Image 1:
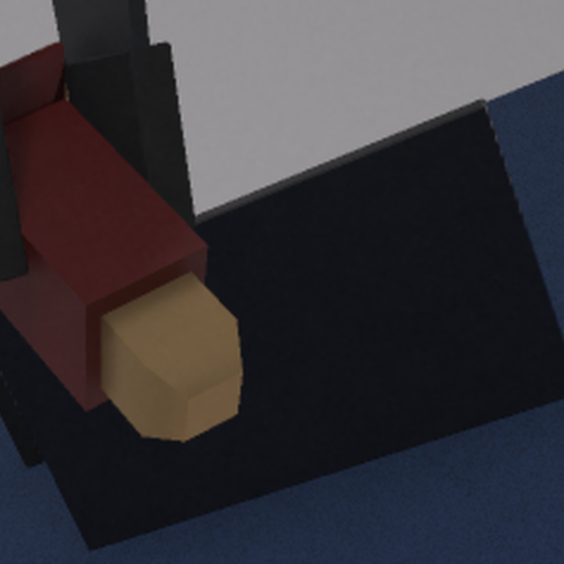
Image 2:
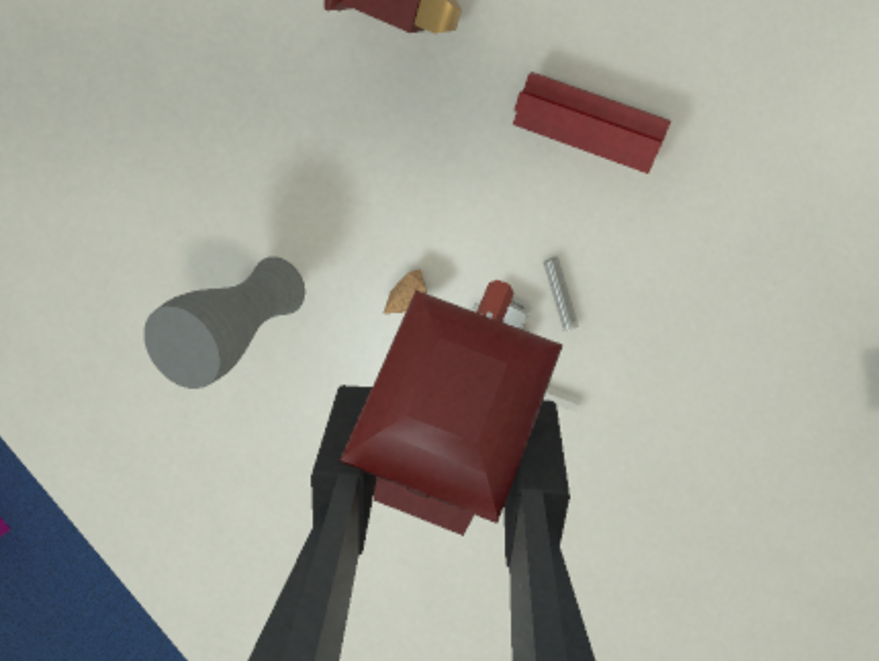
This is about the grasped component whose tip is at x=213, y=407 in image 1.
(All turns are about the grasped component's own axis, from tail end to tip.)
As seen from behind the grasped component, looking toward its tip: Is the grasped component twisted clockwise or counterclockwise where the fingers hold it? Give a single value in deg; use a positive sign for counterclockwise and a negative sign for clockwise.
-16.7
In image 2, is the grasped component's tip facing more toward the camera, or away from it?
away
